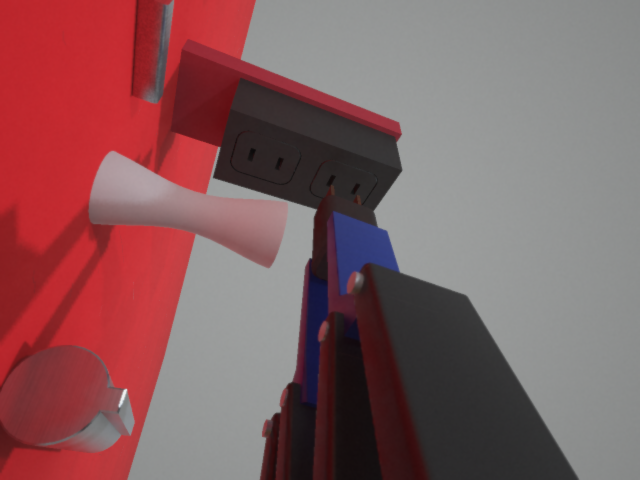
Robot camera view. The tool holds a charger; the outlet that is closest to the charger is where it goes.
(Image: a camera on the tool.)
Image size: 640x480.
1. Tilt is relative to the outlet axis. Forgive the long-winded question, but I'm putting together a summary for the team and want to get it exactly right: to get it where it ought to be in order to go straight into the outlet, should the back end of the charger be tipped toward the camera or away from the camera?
Away
